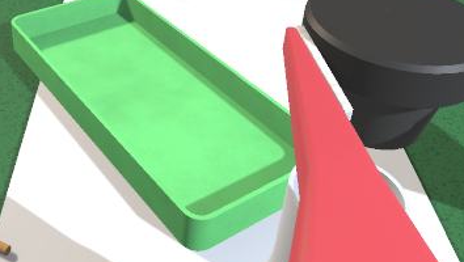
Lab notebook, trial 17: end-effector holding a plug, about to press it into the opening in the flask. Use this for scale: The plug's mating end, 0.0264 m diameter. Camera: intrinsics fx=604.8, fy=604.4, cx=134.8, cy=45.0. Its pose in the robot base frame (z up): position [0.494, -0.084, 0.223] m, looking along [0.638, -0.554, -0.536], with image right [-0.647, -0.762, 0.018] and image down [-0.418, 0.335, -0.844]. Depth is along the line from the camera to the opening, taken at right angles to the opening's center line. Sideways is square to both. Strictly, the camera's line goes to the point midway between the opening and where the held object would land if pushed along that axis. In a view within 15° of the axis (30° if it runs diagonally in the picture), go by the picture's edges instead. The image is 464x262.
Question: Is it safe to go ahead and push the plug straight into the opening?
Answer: Yes. It's lined up and straight, so push it straight in.
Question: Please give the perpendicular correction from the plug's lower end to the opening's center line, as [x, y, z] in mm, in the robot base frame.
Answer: [-0.1, -0.1, 0.0]
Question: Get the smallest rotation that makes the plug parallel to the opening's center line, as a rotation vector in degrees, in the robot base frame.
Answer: [0, 0, 0]
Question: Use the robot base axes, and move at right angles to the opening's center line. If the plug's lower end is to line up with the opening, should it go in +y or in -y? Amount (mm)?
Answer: -y, 0.1 mm
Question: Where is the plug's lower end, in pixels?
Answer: (369, 117)
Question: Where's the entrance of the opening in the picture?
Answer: (348, 193)
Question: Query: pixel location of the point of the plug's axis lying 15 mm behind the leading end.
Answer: (385, 62)
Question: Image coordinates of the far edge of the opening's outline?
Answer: (357, 160)
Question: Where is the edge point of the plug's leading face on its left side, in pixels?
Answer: (322, 103)
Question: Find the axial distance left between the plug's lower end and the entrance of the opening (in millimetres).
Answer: 24.1 mm
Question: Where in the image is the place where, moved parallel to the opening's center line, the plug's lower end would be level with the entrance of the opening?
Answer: (347, 193)
